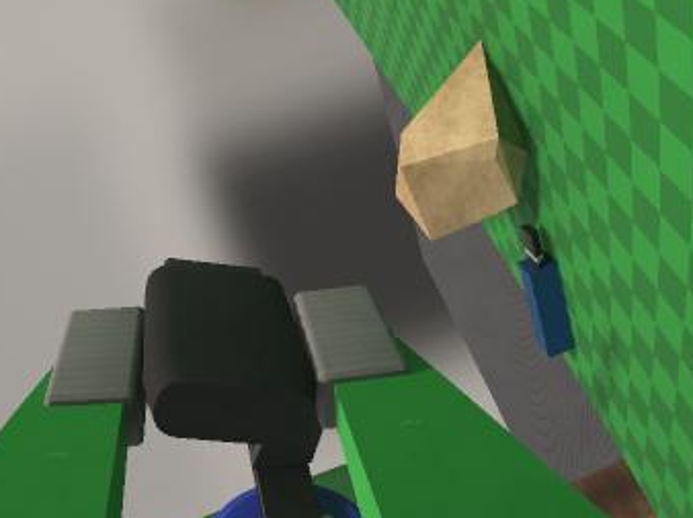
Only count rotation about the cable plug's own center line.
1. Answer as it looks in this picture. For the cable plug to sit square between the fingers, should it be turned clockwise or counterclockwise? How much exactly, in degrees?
13° counterclockwise
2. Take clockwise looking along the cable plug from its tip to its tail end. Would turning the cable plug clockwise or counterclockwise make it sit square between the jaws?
clockwise
